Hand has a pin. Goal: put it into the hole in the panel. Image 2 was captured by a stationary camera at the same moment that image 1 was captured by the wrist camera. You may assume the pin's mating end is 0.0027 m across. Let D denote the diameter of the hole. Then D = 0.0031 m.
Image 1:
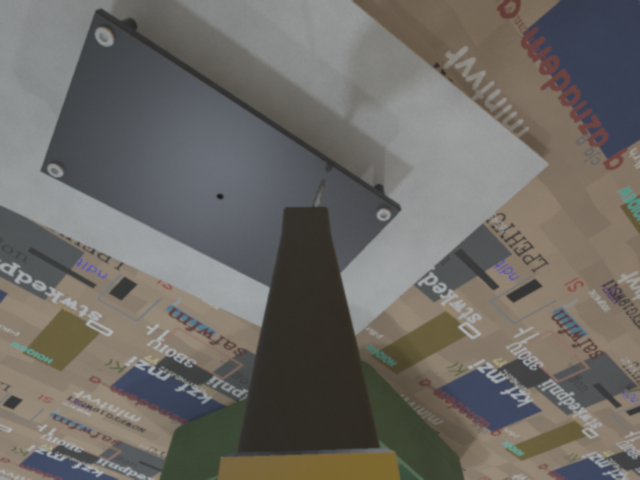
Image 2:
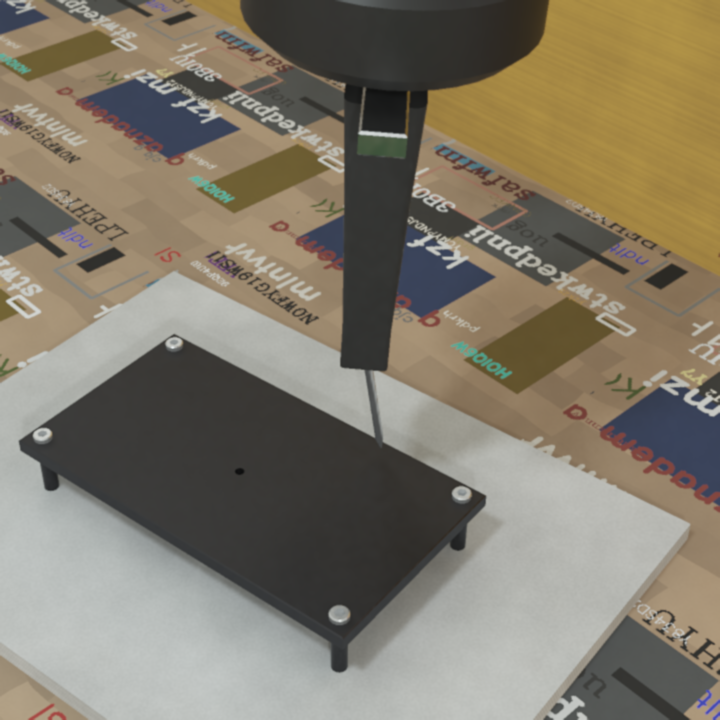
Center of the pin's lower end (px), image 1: [324, 178]
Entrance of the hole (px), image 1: [220, 196]
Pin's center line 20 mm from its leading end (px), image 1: [316, 204]
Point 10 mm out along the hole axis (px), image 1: [214, 209]
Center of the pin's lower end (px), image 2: [380, 447]
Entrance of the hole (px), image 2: [239, 471]
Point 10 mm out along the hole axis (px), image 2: [238, 447]
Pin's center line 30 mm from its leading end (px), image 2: [369, 372]
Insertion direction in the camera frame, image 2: [-0.01, 0.78, 0.63]
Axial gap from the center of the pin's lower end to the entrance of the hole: 2.8 mm
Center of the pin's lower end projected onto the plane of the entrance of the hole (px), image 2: [380, 454]
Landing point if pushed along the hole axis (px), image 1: [324, 175]
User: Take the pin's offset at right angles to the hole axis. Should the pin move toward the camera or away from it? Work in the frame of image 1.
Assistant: away
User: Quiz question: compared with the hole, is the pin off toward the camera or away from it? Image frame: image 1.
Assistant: Toward it
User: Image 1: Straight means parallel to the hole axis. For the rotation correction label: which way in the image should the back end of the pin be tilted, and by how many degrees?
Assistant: Right, 8°
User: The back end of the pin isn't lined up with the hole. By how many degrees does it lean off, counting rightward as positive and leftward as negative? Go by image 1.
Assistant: -8°
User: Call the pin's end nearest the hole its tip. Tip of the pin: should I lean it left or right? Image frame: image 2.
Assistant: Left.
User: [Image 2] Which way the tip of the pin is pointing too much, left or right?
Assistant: It points too much to the right.
